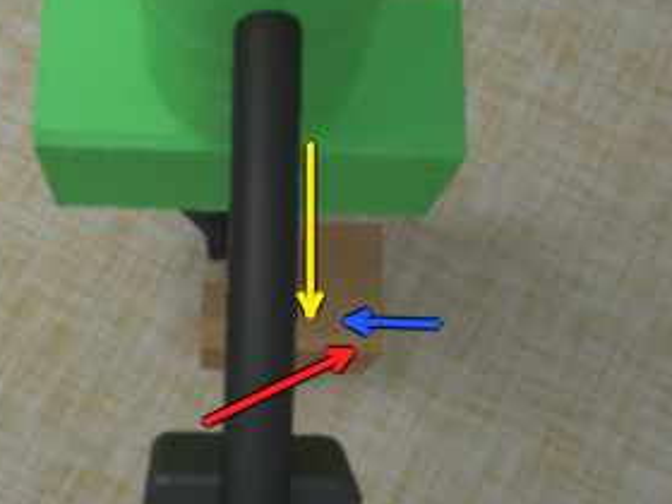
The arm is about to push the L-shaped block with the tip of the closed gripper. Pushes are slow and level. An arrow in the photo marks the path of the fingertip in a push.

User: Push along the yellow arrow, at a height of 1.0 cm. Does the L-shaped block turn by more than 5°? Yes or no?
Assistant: Yes
